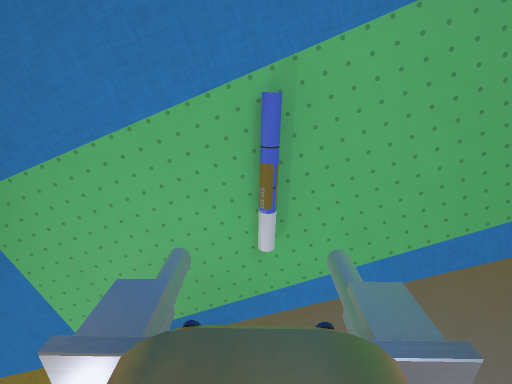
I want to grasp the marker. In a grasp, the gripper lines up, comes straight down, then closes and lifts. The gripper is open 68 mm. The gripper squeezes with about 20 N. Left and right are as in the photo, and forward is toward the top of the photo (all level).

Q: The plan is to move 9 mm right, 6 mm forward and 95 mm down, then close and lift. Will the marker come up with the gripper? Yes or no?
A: No
